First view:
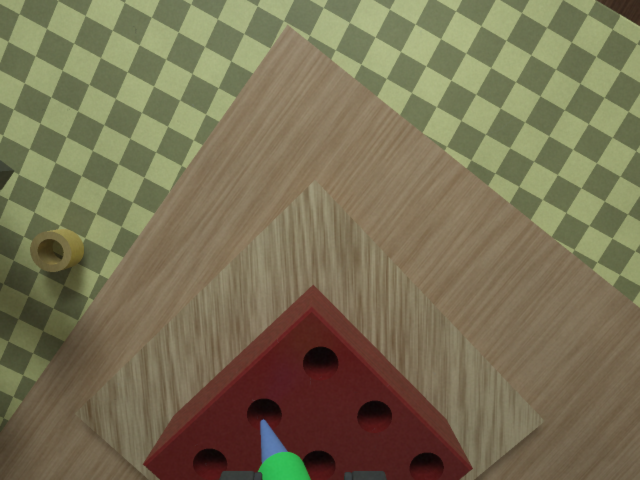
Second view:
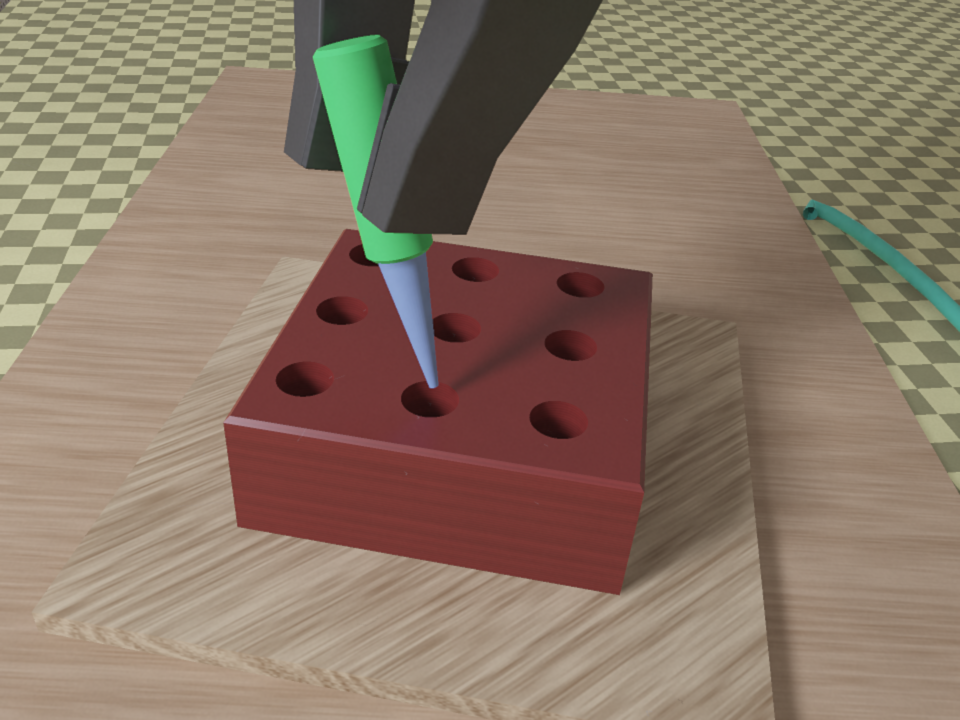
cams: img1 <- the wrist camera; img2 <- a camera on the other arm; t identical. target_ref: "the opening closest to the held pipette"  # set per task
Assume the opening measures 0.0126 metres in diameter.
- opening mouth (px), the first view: [264, 414]
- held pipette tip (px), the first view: [263, 422]
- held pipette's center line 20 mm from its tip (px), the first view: [273, 453]
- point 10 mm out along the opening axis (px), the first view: [260, 432]
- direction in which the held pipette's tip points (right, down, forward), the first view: [-0.29, -0.03, 0.96]
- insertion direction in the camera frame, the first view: [0.00, -0.14, 0.99]
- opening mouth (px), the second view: [430, 398]
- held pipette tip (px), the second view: [433, 385]
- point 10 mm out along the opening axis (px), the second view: [431, 361]
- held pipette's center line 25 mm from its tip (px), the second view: [407, 278]
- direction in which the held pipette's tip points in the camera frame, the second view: [0.19, 0.88, 0.43]
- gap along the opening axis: 0.0032 m
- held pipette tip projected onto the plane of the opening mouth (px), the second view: [433, 397]
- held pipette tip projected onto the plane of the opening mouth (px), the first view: [264, 417]
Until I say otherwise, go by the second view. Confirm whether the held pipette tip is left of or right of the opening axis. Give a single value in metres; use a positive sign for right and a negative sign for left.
0.0007
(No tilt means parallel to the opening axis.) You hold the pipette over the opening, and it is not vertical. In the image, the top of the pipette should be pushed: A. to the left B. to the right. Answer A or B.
B
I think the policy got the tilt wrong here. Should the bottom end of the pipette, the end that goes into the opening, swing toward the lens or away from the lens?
away
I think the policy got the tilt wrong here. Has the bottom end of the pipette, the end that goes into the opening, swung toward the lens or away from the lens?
toward
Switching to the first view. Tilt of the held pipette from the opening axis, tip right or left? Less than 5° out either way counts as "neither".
left
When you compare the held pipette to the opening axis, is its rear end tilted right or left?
right
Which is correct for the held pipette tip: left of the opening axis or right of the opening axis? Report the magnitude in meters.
0.0002 m right
